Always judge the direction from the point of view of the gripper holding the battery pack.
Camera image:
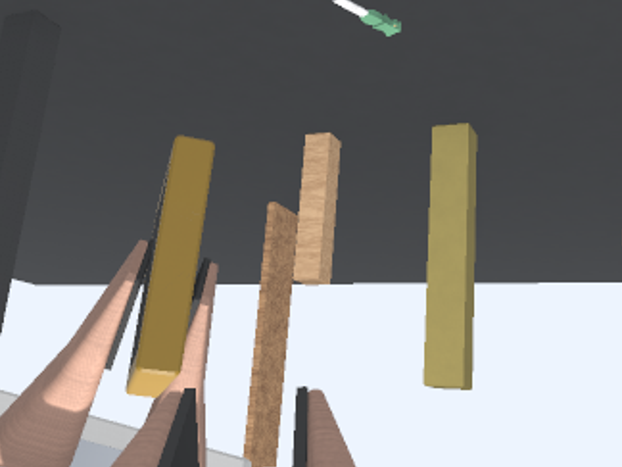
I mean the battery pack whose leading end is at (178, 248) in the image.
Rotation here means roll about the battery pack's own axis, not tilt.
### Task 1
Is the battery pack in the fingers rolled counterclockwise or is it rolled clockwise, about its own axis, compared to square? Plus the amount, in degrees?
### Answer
9° clockwise
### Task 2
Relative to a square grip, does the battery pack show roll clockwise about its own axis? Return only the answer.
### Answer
Yes
